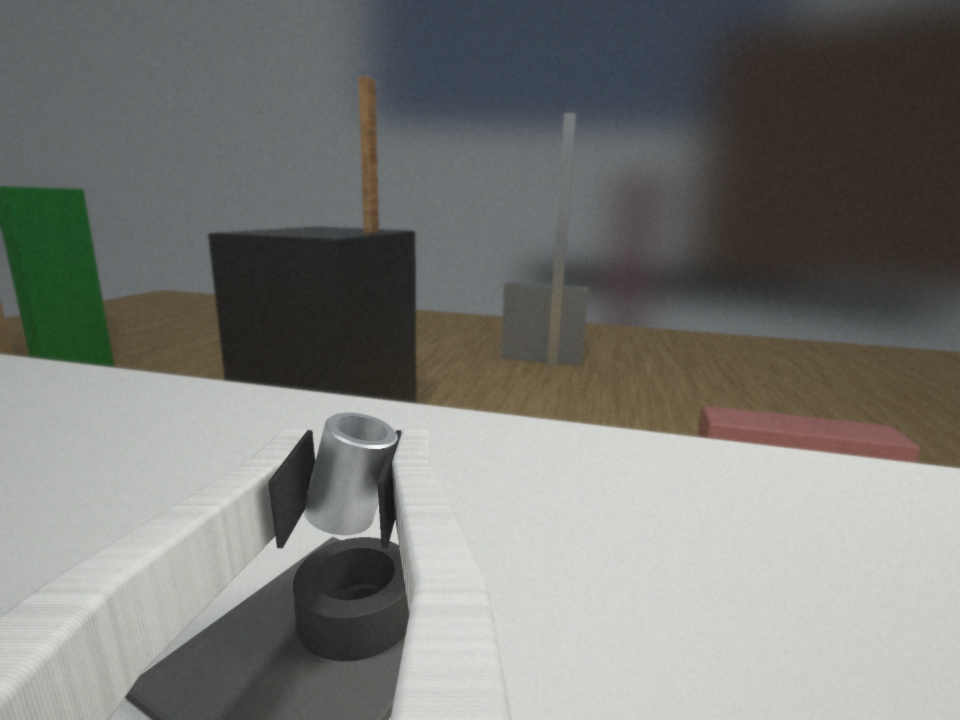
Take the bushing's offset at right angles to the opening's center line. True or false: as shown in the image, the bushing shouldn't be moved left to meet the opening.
True
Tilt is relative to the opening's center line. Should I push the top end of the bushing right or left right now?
Left
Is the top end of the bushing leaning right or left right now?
Right
